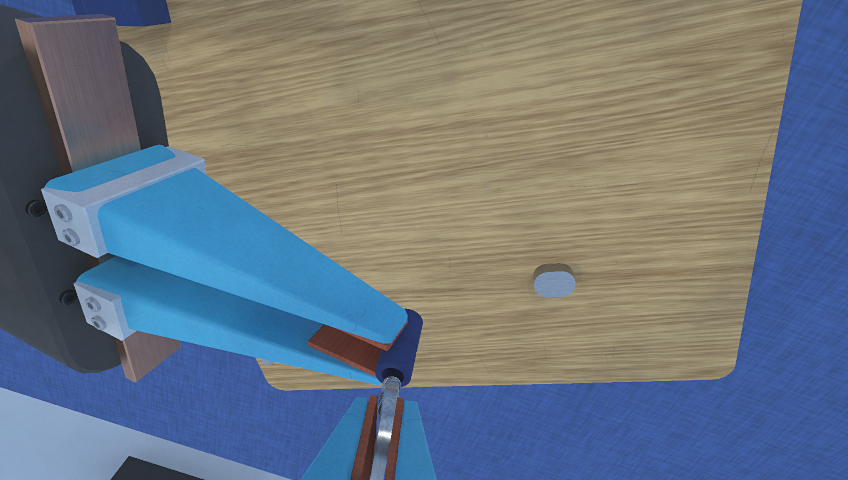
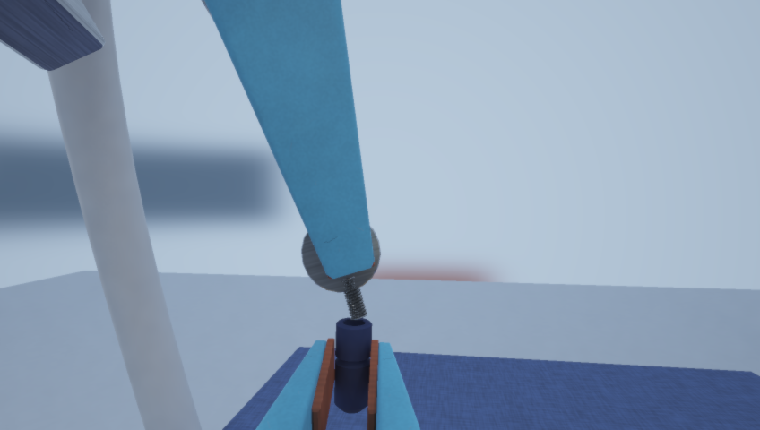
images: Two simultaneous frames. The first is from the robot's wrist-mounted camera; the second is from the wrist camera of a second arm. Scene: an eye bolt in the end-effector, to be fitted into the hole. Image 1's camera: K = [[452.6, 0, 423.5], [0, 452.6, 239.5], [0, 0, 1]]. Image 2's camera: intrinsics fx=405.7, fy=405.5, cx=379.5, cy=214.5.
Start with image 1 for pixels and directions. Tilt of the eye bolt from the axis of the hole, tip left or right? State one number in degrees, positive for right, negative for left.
-3
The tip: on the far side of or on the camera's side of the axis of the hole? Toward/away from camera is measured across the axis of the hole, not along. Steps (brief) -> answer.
Image 1: tip at [391, 383], hole at [392, 376]
Image 2: tip at [359, 317], hole at [354, 322]
Let g be the gap along the axis, d the offset away from image 1's camera, and s the offset to the right in image 1
s ≈ 0.3 mm
In image 1 it looks 1.9 mm out along the axis: 0.76 g + 0.65 d = 1.9
In image 2 it looks 1.4 mm across the axis (right is positive): 0.99 d + 0.12 s = 1.4
Solving: g = 1.3 mm, d = 1.4 mm
=> far side
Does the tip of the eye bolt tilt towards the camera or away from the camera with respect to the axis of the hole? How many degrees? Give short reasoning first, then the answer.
Tip at [391, 383]
20 mm back along its center line: [383, 434]
If it were straight, that would be at [374, 452]
The difference has a component of 15.8 px towards the camera
At about 2.61 px/mm, that's 15.8 / 2.61 = 6.1 mm
Its back end leans asin(6.1 / 20) = 18° that way, so its tip points away from the camera
=> away, 18°
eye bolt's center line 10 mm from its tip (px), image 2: [349, 282]
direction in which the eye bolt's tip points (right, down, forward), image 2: [0.27, 0.96, -0.03]
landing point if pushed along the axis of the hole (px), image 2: [359, 322]
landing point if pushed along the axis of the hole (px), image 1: [392, 379]
